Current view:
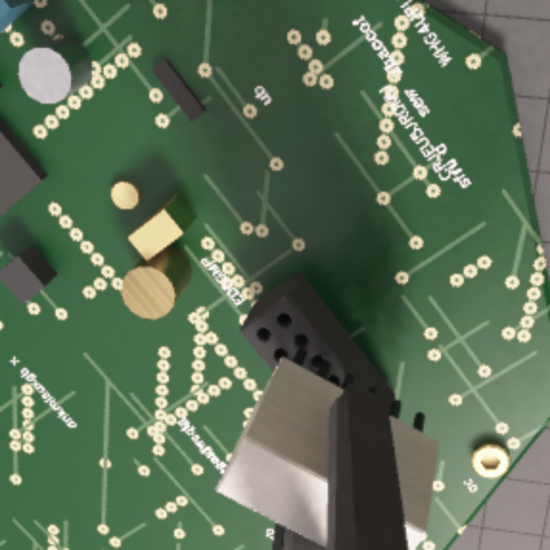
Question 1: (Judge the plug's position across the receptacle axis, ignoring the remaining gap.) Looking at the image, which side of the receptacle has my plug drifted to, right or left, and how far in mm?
Right, 5.7 mm

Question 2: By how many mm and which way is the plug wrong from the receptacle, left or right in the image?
5.7 mm right

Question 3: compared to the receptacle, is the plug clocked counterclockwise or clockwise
counterclockwise

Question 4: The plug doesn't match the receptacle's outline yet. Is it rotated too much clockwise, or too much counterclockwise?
It's rotated too much counterclockwise.
